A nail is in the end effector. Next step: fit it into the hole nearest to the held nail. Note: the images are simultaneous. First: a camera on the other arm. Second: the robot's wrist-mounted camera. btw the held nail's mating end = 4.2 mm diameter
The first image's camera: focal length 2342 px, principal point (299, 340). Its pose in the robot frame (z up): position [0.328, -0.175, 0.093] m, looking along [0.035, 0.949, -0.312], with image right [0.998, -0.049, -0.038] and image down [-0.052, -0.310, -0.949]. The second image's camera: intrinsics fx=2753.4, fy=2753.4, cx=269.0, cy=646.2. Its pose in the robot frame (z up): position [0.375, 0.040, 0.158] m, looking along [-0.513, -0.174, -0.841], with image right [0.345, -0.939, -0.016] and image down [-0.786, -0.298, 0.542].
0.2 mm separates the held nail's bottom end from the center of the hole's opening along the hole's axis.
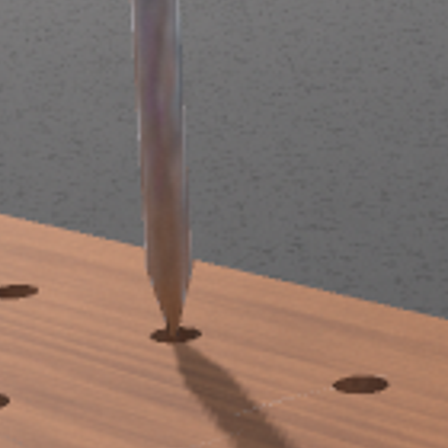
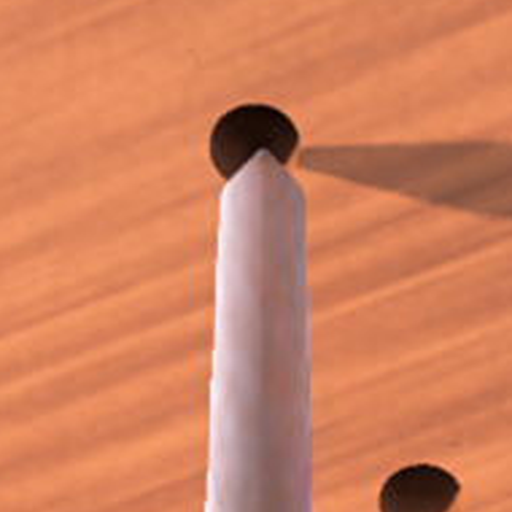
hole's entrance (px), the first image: (175, 335)
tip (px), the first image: (173, 335)
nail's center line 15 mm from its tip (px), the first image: (164, 172)
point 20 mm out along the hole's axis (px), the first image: (162, 115)
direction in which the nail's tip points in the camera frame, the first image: [0.04, 0.95, 0.32]
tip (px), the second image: (263, 154)
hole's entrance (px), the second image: (255, 146)
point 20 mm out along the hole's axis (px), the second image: (245, 323)
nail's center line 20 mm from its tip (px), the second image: (261, 333)
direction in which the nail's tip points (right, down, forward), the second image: [0.00, -0.54, 0.84]
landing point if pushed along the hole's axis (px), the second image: (263, 153)
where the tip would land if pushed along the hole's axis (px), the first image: (173, 337)
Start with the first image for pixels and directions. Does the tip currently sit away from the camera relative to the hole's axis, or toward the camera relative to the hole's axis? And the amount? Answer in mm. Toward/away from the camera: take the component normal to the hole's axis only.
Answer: toward, 0.5 mm
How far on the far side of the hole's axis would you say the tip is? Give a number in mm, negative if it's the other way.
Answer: -0.5
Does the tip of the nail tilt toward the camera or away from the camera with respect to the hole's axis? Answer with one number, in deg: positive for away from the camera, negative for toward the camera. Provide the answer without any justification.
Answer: 1
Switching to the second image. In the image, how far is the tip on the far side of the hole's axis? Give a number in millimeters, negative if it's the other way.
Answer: 0.3
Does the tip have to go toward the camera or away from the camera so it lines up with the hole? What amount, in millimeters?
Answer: toward, 0.3 mm
